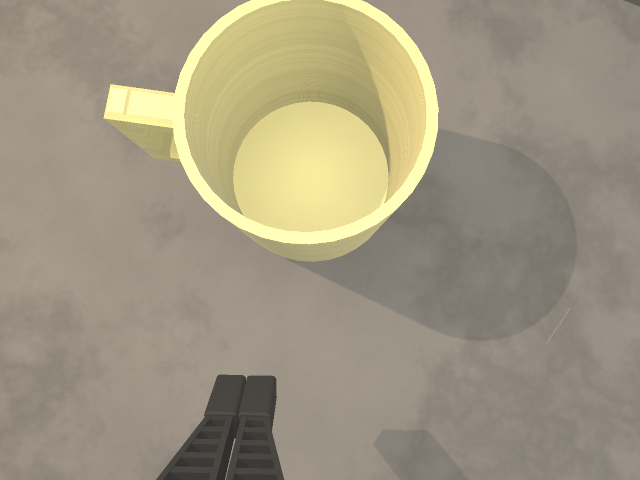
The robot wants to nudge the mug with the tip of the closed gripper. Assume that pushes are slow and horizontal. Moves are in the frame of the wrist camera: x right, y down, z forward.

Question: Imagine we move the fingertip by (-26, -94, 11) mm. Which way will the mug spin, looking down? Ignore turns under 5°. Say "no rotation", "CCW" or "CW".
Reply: CW

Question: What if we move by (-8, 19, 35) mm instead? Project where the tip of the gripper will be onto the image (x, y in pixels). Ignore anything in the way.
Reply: (241, 405)

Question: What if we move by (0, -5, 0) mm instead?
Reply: (247, 371)
